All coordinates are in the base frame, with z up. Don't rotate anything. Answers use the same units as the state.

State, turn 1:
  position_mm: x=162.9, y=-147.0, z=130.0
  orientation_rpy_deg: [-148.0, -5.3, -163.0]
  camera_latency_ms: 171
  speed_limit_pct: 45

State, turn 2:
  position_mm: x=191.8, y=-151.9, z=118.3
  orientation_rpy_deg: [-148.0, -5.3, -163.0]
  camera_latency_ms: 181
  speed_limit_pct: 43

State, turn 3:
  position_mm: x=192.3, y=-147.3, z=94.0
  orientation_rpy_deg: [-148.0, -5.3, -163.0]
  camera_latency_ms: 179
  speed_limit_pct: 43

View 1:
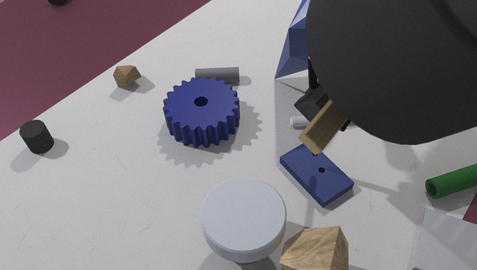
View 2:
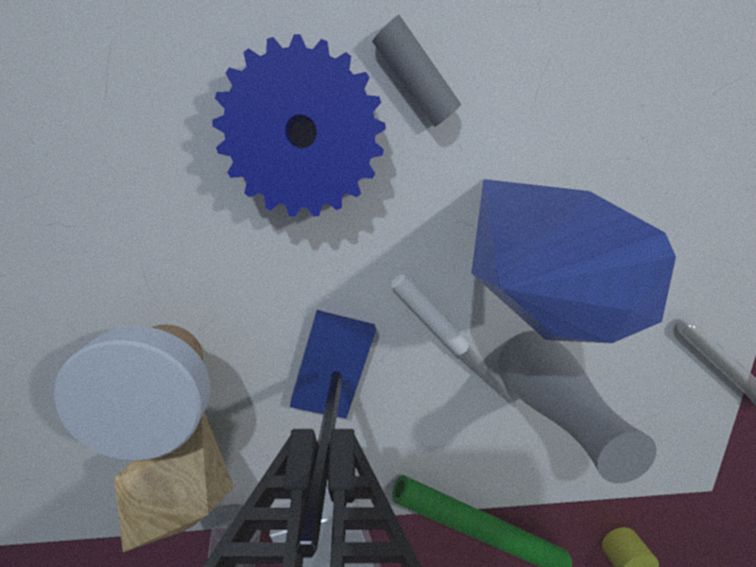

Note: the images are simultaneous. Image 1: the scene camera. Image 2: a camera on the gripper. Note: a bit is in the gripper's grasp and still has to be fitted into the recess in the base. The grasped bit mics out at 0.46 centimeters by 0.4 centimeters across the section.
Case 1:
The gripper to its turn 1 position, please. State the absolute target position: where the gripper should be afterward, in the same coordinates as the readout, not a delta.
x=162.9, y=-147.0, z=130.0
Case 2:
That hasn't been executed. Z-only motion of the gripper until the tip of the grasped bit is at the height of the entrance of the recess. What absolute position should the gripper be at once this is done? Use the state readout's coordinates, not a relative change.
x=192.3, y=-147.3, z=82.0
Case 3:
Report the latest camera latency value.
179 ms
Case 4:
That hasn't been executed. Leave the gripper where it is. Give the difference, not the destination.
x=0.0, y=0.0, z=0.0
